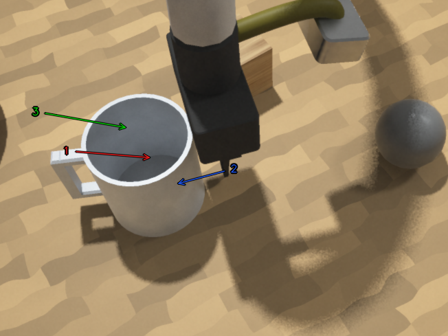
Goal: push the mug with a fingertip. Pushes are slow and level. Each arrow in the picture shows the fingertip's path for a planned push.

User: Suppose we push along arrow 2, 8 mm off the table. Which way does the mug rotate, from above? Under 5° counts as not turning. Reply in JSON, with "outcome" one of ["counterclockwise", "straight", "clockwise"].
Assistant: {"outcome": "straight"}
